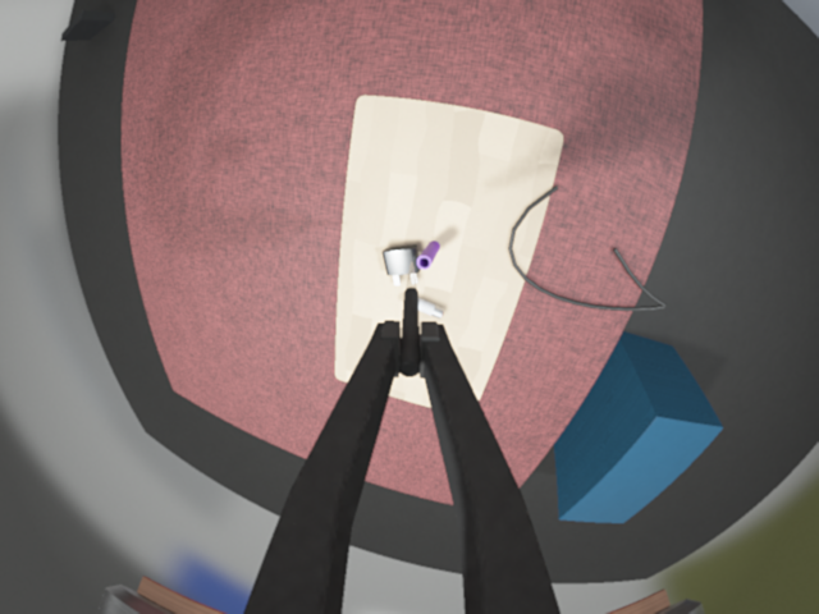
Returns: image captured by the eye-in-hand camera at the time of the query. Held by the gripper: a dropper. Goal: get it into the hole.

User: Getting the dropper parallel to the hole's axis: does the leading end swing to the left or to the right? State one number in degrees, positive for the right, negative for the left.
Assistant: 13
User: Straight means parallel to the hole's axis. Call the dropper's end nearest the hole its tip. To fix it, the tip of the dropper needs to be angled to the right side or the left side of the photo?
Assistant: It needs to be angled to the right side.
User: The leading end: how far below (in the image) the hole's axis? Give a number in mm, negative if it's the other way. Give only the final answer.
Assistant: -25.0
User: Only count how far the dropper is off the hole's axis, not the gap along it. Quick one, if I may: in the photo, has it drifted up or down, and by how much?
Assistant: Up, 25.0 mm
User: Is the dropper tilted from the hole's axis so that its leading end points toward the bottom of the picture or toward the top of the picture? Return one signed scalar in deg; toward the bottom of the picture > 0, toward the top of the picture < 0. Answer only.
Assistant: 0
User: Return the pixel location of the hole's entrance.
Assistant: (424, 262)
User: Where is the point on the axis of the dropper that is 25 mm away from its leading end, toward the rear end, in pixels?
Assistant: (411, 274)
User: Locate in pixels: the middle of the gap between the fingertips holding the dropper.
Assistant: (410, 341)
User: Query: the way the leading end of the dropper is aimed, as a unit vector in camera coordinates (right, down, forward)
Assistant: [0.01, -0.47, 0.88]
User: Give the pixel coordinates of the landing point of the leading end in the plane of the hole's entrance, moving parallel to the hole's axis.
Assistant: (428, 239)
